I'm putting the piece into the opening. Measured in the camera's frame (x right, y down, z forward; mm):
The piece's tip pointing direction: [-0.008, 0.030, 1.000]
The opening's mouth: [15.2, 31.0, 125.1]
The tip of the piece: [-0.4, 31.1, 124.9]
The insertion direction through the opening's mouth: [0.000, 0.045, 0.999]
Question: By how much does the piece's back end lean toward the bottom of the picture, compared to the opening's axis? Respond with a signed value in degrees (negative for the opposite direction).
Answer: 1
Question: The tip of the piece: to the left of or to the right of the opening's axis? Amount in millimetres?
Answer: left, 15.6 mm
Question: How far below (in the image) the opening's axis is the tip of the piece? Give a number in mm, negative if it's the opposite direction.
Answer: 0.0
